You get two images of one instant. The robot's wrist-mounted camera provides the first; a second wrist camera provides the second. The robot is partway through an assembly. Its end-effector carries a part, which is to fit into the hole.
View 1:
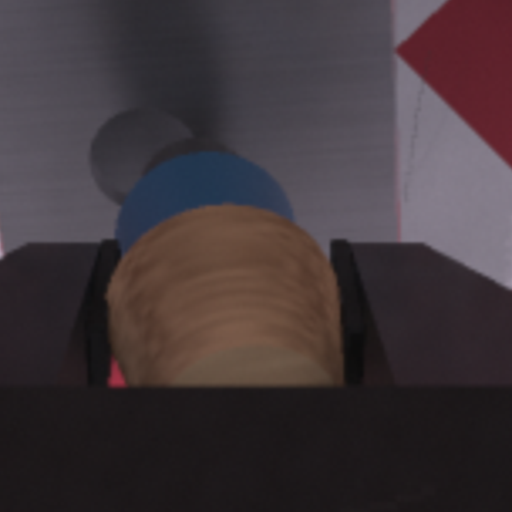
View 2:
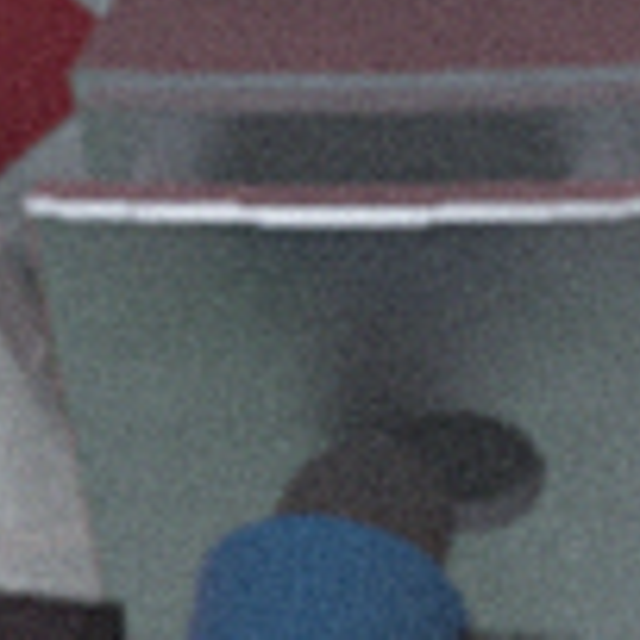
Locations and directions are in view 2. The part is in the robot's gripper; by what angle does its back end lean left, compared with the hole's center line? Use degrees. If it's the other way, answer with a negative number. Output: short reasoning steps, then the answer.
Tip at [380, 482]
10 mm back along its center line: [345, 581]
If it were straight, that would be at [364, 584]
The difference has a component of 19.5 px left
At about 18.0 px/mm, that's 19.5 / 18.0 = 1.1 mm
Its back end leans asin(1.1 / 10) = 6° that way, so its tip points right
=> 6
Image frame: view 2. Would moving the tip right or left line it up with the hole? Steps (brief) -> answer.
Tip at [380, 482], hole at [459, 473]
Gap along the axis ≈ 2.3 mm
Pushed straight in, it lands at [384, 460]
Its miss has a component of 76.2 px left
Scale that way ≈ 16.45 px/mm
Offset = 76.2 / 16.45 = 4.6 mm
=> right
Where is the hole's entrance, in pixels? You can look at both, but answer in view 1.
[144, 160]
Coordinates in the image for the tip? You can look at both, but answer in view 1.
[192, 177]
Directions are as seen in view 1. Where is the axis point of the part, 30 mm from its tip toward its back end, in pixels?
[226, 330]
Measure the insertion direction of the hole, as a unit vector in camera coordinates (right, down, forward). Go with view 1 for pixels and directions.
[0.00, -0.45, 0.90]
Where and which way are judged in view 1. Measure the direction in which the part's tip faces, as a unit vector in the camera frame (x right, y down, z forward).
[-0.11, -0.45, 0.89]
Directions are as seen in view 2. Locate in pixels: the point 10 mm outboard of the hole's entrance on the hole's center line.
[449, 573]
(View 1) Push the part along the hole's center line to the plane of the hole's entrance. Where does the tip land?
[192, 168]
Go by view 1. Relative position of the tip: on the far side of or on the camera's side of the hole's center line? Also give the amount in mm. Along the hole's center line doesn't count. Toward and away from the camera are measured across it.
far side, 0.2 mm
